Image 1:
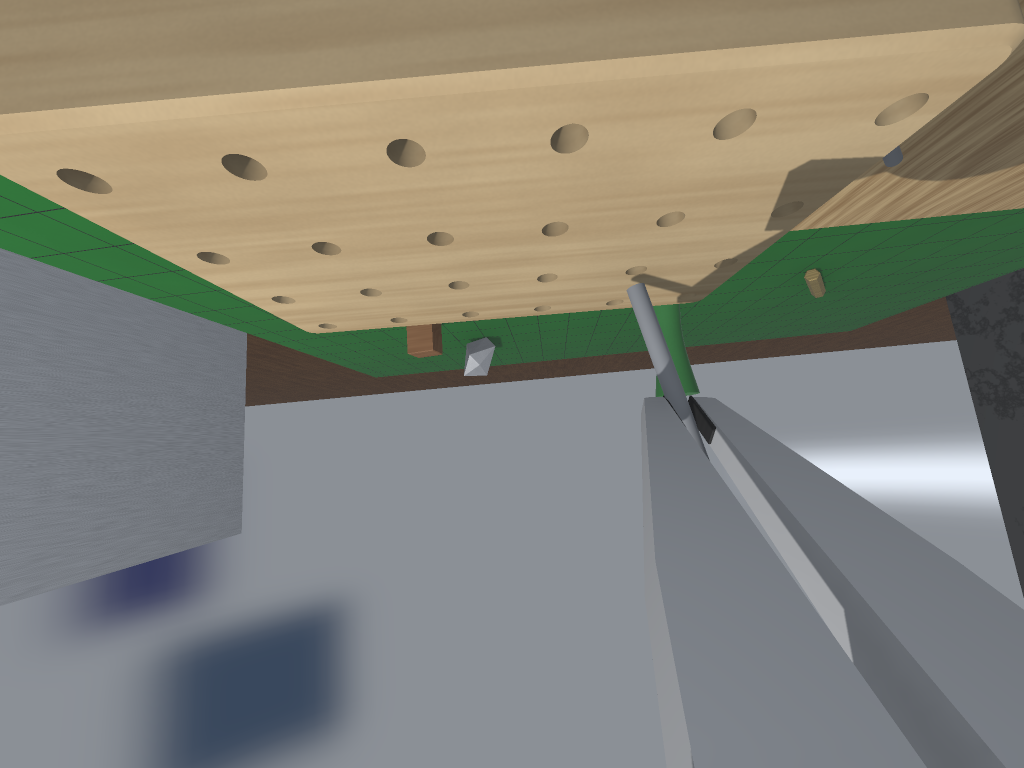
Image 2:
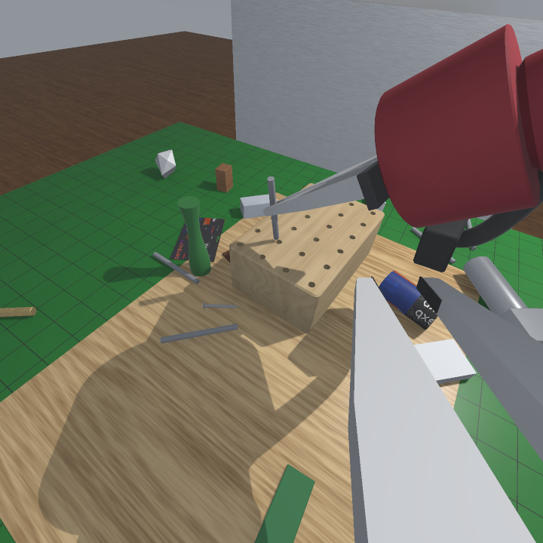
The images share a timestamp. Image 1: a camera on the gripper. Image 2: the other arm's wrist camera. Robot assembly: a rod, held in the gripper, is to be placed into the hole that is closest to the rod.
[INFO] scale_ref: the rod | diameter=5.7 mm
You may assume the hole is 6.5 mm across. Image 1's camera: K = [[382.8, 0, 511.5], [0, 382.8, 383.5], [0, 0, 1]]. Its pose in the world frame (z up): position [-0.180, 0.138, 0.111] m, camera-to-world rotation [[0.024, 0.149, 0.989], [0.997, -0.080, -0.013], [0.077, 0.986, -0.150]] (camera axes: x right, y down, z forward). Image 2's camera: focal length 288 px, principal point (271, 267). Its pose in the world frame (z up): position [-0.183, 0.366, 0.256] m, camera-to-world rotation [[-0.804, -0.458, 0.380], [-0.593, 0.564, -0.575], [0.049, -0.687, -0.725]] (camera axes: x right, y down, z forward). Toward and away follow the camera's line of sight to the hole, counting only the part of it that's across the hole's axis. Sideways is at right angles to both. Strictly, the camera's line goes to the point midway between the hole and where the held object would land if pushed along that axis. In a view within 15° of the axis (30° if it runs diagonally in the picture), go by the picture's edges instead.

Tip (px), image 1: (635, 287)
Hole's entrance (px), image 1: (636, 270)
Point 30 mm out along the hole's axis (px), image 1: (648, 364)
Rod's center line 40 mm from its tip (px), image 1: (679, 407)
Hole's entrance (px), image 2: (278, 241)
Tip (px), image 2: (276, 237)
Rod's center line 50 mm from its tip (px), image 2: (272, 200)
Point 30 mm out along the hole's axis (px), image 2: (281, 218)
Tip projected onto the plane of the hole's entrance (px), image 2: (276, 240)
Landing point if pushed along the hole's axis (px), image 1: (633, 275)
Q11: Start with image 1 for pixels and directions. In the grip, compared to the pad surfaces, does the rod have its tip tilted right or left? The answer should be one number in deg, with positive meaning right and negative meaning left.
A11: -16
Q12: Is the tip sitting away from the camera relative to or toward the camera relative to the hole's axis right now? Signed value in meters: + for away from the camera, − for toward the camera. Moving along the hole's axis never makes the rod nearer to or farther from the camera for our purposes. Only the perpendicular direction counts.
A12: 0.0032
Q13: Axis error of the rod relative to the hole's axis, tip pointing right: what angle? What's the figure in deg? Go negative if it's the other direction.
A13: -11
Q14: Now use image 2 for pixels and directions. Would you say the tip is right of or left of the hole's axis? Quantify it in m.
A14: Left, 0.0029 m
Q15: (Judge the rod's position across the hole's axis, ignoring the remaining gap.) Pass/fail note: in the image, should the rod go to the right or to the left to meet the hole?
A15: To the right
